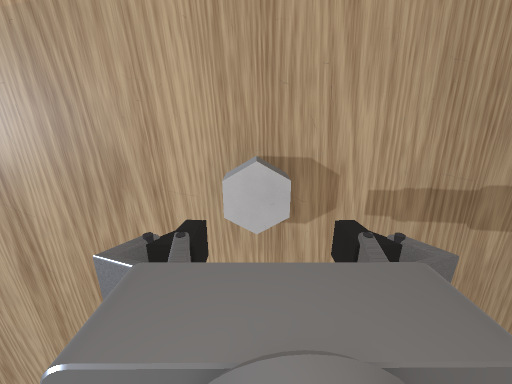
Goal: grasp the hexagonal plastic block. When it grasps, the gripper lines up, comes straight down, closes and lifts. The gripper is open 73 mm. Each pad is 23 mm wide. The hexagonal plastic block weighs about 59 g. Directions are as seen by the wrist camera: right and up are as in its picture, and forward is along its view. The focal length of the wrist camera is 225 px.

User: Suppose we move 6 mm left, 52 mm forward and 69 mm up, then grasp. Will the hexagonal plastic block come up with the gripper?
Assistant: No.
